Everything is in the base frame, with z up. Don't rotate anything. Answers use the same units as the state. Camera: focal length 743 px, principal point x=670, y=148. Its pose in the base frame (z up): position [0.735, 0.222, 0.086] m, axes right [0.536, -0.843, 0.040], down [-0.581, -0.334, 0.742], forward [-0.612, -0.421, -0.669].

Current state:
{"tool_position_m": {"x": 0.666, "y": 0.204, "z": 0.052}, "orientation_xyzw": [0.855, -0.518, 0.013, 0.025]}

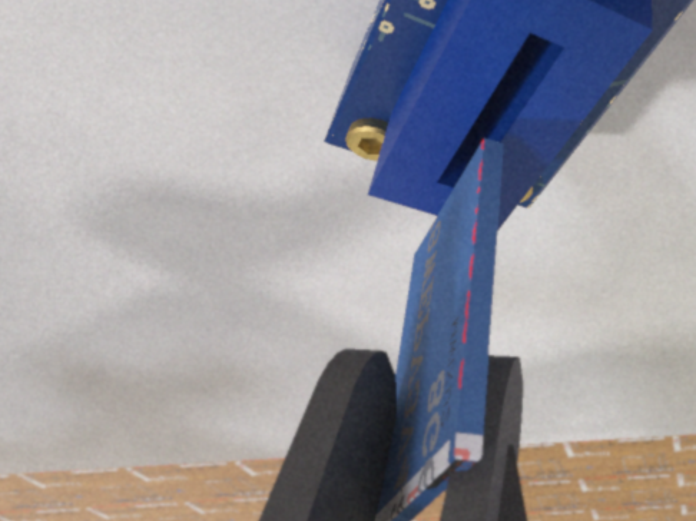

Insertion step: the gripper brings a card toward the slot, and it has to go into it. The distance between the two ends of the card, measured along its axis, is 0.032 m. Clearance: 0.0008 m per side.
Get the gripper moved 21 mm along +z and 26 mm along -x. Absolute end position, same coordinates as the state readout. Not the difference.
{"x": 0.640, "y": 0.204, "z": 0.073}
